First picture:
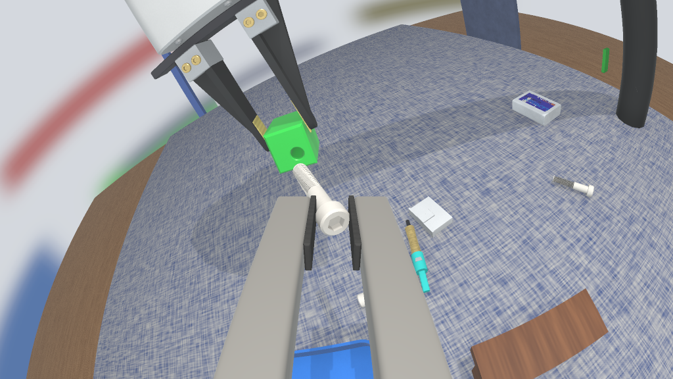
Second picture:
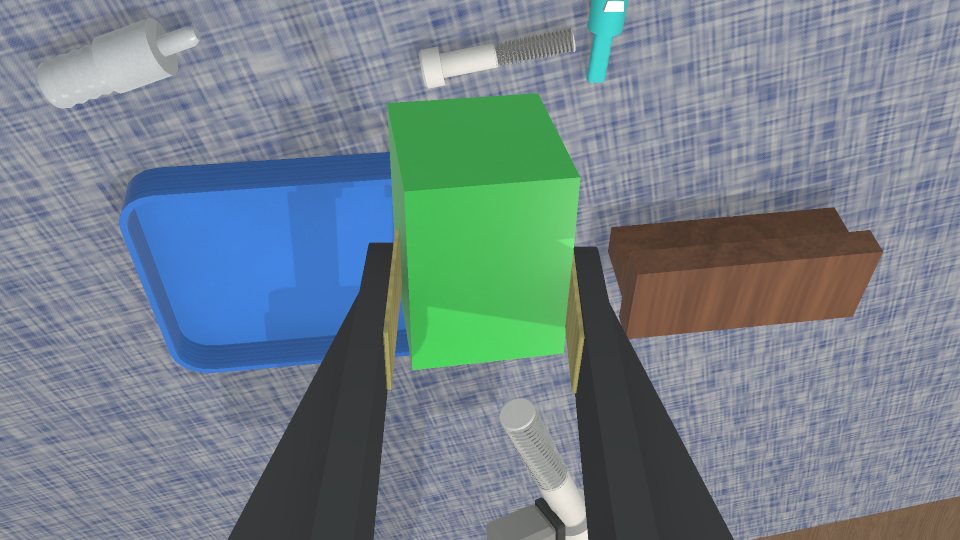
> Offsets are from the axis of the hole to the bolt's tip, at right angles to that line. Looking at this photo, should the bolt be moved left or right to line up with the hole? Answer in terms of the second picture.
It should be moved left.
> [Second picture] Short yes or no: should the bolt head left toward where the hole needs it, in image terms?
Yes
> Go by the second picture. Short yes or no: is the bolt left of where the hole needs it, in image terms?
No
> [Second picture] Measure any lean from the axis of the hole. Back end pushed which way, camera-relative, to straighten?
Toward the camera.
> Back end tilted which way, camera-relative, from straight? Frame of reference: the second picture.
Away from the camera.
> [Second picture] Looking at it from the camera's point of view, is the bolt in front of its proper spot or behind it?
front
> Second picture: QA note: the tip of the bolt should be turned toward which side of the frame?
Right
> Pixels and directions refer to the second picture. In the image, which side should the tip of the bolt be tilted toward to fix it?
Right
